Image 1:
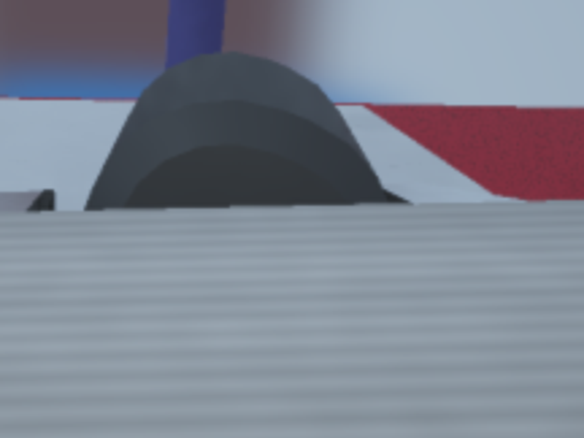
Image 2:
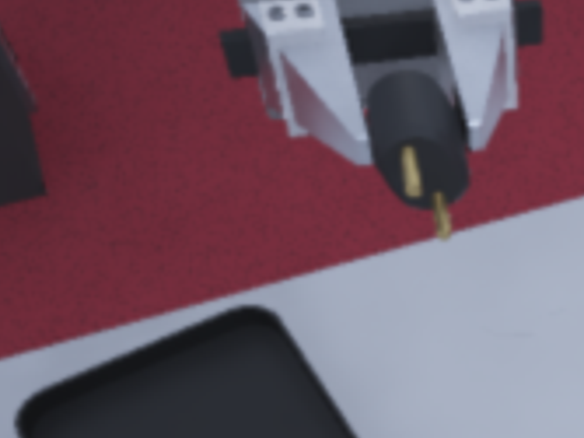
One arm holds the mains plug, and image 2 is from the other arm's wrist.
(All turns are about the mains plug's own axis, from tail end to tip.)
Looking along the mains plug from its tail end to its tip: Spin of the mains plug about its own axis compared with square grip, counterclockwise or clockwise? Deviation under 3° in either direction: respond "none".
Clockwise
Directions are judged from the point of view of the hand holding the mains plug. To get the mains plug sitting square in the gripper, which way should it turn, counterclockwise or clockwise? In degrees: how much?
22° counterclockwise
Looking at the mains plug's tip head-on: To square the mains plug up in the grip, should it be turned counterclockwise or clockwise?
Clockwise
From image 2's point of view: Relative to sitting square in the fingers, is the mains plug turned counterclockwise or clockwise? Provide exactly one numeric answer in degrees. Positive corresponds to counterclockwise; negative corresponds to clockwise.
22
